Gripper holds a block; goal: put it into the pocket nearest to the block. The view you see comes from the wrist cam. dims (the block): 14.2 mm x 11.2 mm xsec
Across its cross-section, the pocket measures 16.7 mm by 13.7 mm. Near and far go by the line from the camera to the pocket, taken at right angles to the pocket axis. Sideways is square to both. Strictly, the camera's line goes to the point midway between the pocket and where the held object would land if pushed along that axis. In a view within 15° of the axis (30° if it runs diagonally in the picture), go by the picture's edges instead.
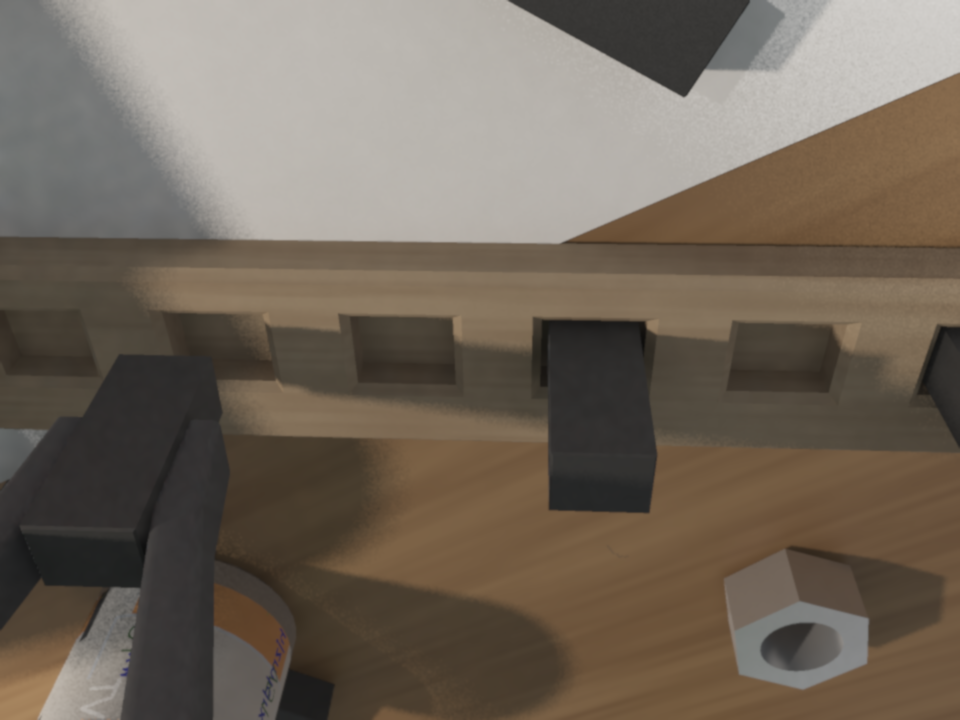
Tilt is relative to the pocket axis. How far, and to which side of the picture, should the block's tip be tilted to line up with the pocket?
1.7° to the right
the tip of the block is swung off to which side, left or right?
left
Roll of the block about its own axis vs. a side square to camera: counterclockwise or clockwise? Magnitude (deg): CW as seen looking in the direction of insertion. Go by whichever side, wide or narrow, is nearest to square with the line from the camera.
counterclockwise, 29.4°
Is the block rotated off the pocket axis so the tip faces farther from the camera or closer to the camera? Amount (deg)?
farther, 1.2°
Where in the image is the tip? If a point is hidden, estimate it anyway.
(172, 382)
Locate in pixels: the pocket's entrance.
(217, 352)
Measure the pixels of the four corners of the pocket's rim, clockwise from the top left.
(158, 317), (260, 319), (273, 386), (177, 384)
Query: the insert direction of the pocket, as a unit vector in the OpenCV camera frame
[0.06, -0.60, 0.80]
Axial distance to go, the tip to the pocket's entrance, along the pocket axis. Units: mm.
9.8 mm
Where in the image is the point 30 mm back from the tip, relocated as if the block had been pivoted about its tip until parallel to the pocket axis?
(96, 525)
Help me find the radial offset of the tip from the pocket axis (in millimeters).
4.2 mm
